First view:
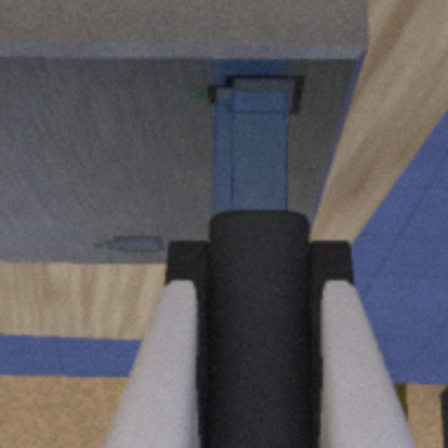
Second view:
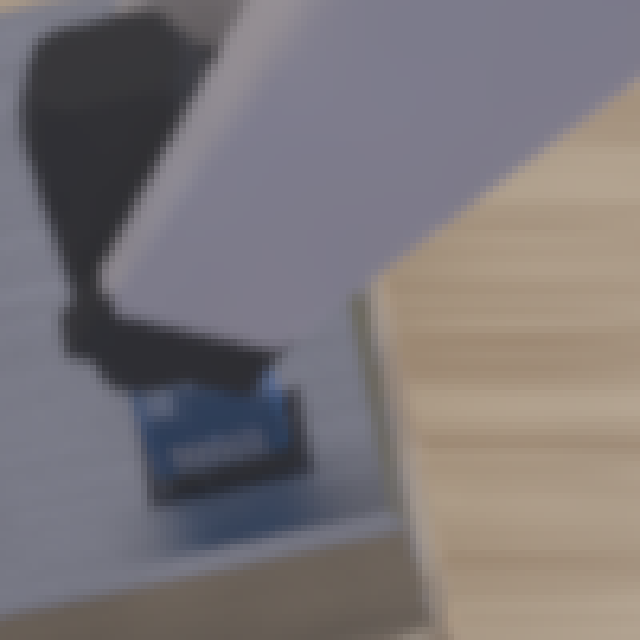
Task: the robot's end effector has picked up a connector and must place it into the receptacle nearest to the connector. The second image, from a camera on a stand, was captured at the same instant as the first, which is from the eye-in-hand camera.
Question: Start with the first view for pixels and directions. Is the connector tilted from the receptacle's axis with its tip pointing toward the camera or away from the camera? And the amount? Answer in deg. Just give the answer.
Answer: 0°

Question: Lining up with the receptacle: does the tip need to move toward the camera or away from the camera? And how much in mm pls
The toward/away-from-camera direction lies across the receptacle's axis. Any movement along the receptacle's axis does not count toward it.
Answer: Toward, 0.4 mm

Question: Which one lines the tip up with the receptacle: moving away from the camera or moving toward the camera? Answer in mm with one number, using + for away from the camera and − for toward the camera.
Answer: -0.4
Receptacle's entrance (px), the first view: [263, 95]
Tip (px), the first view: [259, 105]
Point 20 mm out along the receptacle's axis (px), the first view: [264, 254]
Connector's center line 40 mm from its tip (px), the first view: [259, 434]
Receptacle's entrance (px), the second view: [225, 447]
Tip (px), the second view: [217, 435]
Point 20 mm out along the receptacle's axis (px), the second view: [183, 307]
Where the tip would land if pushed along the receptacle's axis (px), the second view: [220, 443]
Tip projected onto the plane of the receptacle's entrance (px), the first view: [259, 96]
